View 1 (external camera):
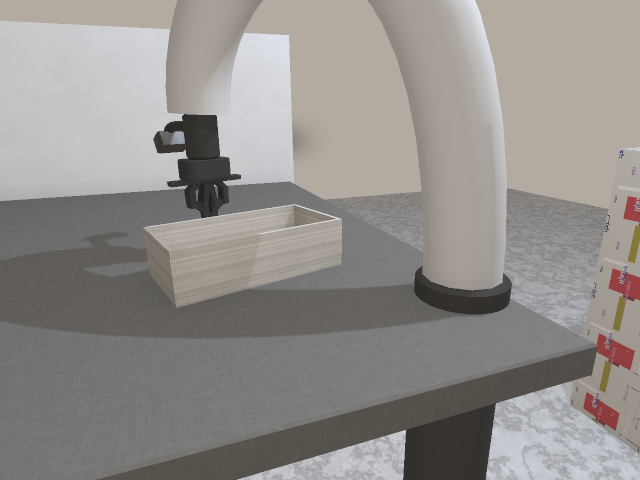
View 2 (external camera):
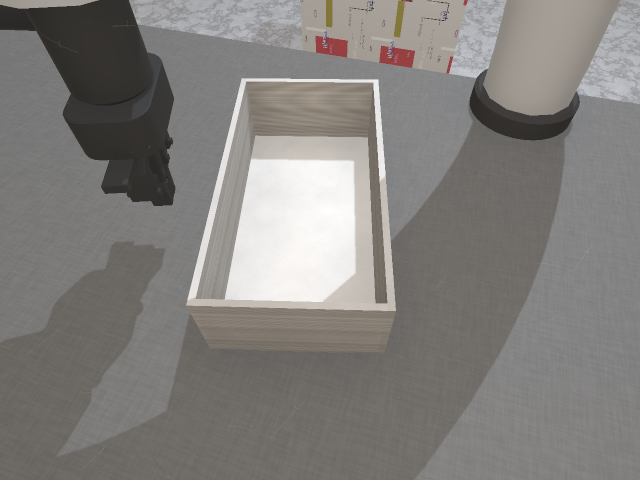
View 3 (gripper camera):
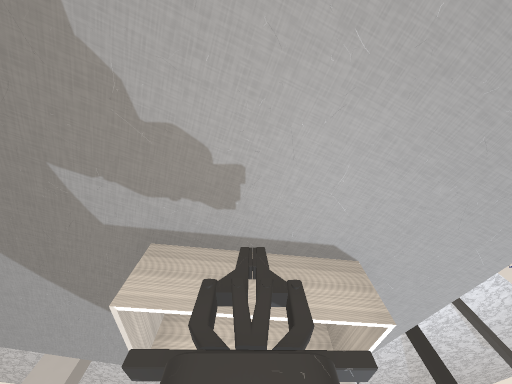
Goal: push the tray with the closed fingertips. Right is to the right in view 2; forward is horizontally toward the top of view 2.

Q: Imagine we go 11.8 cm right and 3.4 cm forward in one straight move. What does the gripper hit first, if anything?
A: The tray
